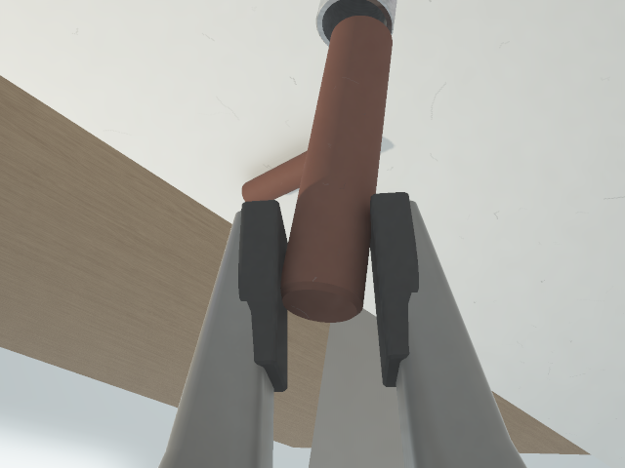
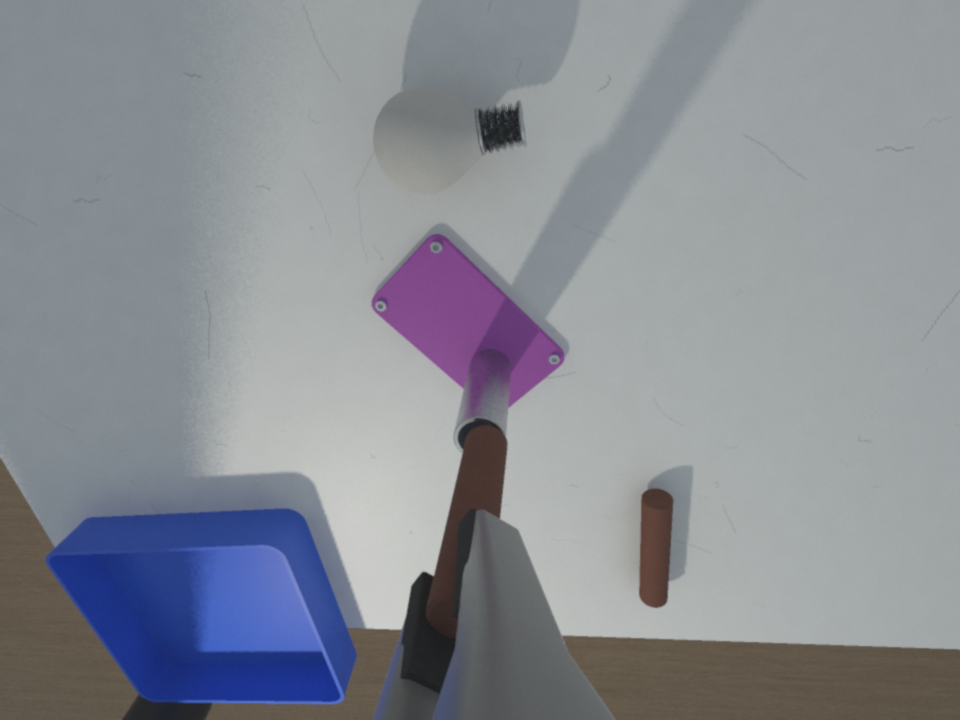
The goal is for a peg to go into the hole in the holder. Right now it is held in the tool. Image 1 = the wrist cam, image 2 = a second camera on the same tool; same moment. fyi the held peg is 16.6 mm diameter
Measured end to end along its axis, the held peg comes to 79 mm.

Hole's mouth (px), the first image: (354, 26)
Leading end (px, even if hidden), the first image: (361, 40)
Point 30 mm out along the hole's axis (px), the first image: (339, 108)
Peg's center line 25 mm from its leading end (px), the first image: (351, 106)
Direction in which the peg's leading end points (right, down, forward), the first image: [0.15, -0.84, 0.53]
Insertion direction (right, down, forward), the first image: [0.16, -0.85, 0.50]
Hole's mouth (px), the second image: (479, 439)
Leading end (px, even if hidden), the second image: (486, 442)
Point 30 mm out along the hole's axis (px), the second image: (471, 490)
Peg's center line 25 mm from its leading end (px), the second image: (479, 483)
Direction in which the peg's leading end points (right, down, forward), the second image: [0.11, -0.43, 0.89]
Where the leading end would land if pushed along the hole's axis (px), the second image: (487, 438)
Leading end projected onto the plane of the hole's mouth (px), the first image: (362, 33)
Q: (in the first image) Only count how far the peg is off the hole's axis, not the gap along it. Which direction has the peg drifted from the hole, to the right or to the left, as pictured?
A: It has drifted to the right.
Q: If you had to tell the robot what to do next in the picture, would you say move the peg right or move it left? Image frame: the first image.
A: I'd say move it left.
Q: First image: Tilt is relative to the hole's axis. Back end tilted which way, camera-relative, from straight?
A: Toward the camera.
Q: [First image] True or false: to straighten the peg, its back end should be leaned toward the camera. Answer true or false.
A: false
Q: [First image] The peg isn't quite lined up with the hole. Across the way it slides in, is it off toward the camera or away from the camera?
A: away
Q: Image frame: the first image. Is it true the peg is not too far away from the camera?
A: No
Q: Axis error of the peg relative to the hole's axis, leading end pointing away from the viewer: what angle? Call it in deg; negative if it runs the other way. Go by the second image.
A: 1
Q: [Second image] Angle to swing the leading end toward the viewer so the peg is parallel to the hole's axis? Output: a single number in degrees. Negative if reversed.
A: 1
